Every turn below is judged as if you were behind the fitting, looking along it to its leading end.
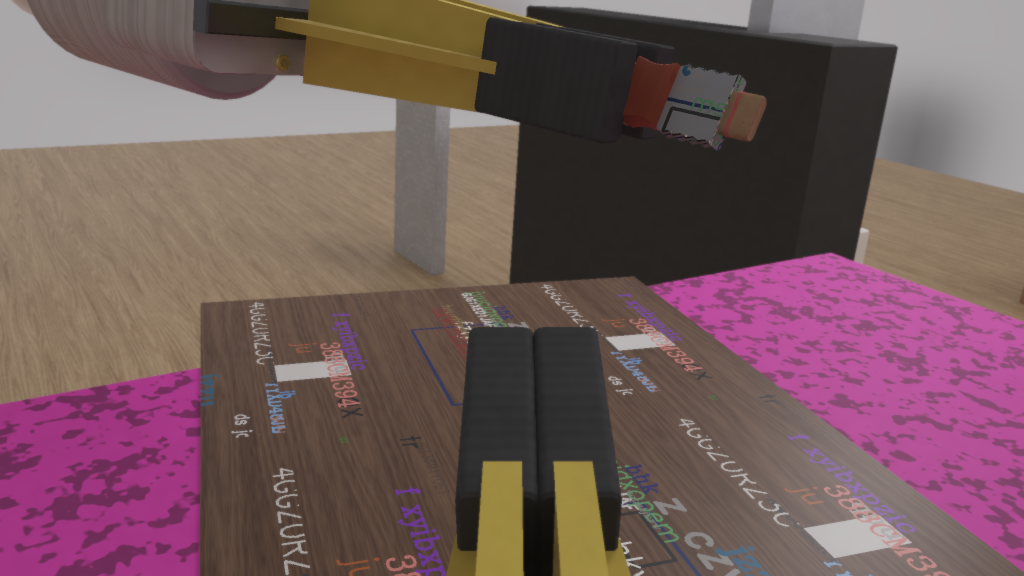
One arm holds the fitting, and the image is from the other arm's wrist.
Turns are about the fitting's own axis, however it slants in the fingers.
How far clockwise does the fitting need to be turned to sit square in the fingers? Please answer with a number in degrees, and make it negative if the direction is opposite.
20
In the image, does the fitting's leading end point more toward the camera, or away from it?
Toward
